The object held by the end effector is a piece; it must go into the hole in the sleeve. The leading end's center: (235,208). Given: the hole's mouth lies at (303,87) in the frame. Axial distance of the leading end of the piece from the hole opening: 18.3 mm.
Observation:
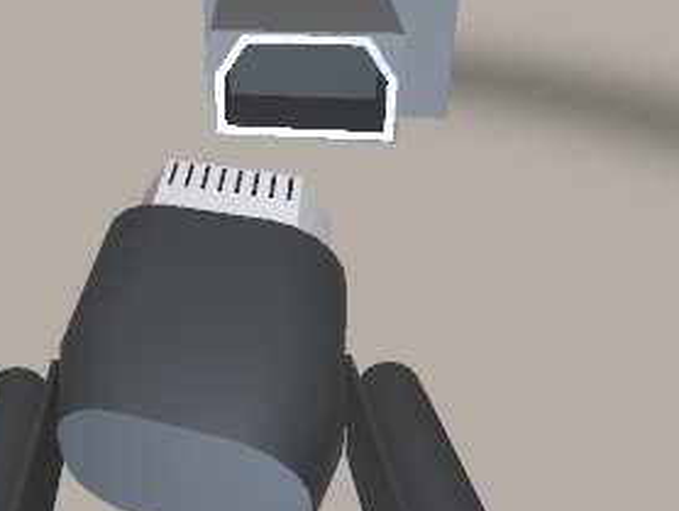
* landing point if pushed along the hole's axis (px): (243,121)
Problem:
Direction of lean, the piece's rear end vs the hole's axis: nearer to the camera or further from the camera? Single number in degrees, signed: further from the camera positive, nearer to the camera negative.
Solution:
+6.3
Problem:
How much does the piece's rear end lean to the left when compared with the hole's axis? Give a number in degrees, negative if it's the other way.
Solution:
+5.7
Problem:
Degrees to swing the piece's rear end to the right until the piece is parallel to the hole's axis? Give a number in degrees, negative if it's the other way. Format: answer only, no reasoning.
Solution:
+5.7
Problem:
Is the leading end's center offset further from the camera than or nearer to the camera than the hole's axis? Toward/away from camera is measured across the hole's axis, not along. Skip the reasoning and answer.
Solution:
further
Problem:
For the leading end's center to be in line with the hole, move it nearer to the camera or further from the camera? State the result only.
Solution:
nearer
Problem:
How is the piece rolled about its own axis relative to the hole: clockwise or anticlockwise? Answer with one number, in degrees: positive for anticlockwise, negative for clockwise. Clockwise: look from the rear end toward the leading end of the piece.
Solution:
0.0
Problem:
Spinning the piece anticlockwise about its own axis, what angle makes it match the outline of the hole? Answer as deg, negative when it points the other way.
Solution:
0.0
